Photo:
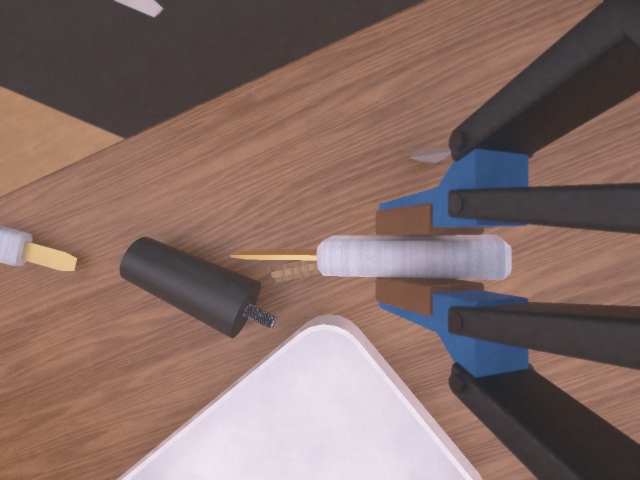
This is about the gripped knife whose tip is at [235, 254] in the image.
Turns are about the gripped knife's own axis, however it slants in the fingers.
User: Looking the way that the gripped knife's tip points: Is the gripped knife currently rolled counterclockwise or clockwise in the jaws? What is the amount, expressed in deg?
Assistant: 8° counterclockwise
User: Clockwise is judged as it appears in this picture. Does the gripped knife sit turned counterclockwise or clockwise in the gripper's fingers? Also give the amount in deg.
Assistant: 8° counterclockwise
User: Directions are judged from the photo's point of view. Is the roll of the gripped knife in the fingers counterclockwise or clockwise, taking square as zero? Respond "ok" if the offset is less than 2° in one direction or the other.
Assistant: counterclockwise
